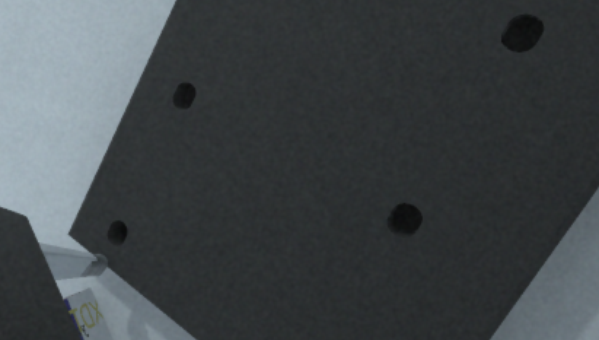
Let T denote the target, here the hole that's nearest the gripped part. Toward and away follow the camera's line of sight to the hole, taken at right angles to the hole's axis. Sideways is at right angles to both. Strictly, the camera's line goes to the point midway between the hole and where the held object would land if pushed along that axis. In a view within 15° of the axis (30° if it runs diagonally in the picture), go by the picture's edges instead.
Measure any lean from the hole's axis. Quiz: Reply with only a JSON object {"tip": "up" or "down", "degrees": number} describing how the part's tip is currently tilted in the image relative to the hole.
{"tip": "down", "degrees": 9.2}
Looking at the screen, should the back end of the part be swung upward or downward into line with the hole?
downward
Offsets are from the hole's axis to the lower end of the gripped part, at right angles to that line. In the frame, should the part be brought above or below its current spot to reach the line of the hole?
Above
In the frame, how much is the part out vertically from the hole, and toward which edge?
4.9 mm, toward the bottom edge
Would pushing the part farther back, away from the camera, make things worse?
Yes
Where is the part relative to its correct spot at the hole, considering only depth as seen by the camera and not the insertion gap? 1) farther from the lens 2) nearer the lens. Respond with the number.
1
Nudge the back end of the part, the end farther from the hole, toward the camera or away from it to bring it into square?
Away from it
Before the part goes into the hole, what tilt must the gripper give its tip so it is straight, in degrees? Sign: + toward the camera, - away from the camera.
+13.9°
